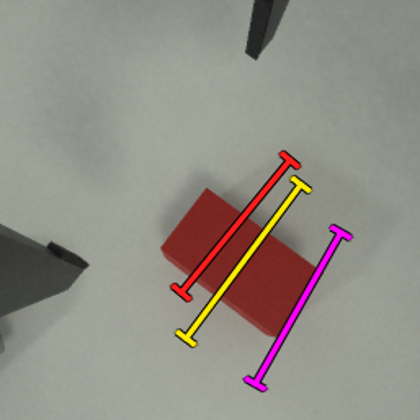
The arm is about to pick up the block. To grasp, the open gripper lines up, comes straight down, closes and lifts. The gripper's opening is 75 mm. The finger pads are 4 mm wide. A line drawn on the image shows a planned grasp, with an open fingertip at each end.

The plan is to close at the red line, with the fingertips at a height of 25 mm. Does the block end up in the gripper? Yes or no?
Yes
